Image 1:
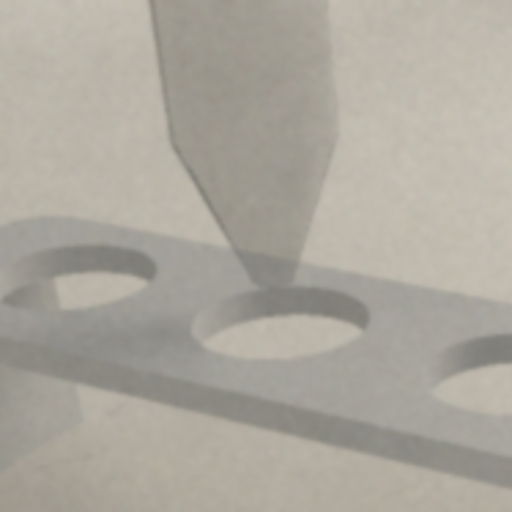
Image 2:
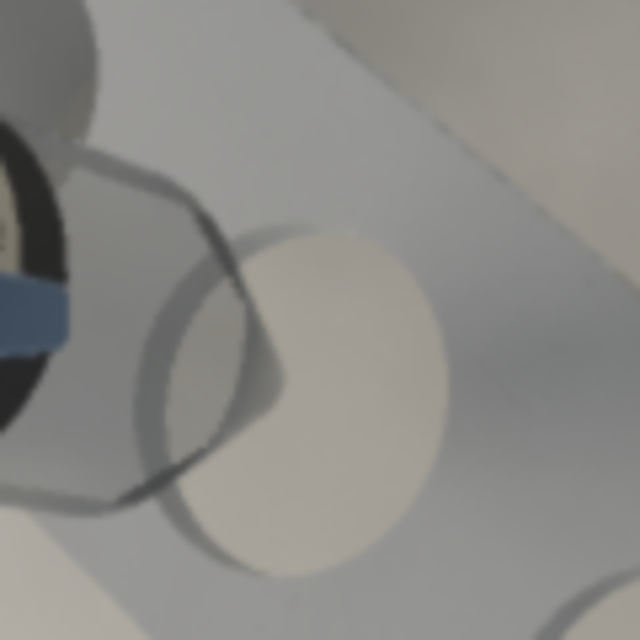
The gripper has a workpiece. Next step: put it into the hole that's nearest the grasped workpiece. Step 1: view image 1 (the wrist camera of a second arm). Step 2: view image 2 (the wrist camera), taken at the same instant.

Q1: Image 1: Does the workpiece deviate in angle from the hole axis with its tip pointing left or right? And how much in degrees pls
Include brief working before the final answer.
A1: Tip at (273, 280)
30 mm back along its center line: (250, 93)
If it were straight, that would be at (250, 93)
The difference has a component of 0.0 px right
At about 6.56 px/mm, that's 0.0 / 6.56 = 0.0 mm
Its back end leans asin(0.0 / 30) = 0° that way
Final answer: 0°
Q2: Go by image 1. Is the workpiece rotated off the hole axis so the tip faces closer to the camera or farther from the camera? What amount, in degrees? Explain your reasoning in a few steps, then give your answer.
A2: If it were straight, the workpiece would be seen about 68° from end-on
It's seen about 68° from end-on
Its back end leans 68 - 68 = 0°
Final answer: 0°
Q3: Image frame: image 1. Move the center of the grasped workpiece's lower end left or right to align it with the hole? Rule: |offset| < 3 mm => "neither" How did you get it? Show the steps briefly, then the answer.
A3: Tip at (273, 280), hole at (281, 321)
Gap along the axis ≈ 7.4 mm
Pushed straight in, it lands at (278, 322)
Its miss has a component of 3.5 px left
Scale that way ≈ 6.04 px/mm
Offset = 3.5 / 6.04 = 0.6 mm
Final answer: neither
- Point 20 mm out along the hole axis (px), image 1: (267, 203)
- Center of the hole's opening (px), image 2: (286, 397)
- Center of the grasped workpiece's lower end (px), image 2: (248, 380)
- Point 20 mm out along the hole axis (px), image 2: (160, 365)
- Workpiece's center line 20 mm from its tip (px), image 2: (116, 345)
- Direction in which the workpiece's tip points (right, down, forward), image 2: [0.45, 0.14, 0.88]
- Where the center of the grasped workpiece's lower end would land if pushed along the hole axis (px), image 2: (293, 392)
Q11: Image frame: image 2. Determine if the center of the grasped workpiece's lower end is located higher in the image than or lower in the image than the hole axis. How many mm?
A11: Higher, 0.6 mm
